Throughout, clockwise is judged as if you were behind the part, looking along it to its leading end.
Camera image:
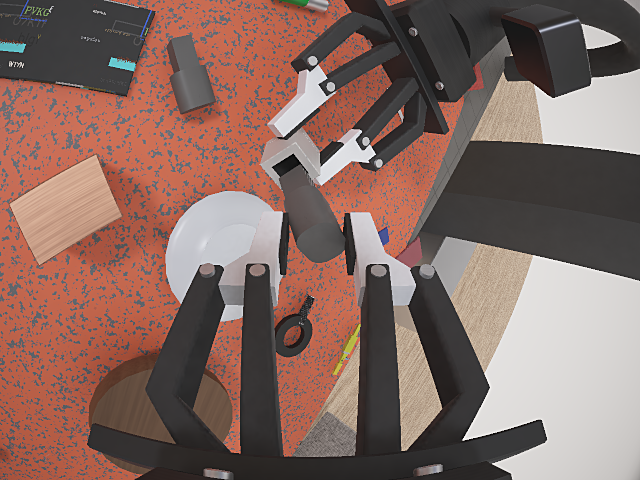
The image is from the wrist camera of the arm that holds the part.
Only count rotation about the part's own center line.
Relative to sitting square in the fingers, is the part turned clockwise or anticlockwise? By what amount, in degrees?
Anticlockwise, 30 degrees
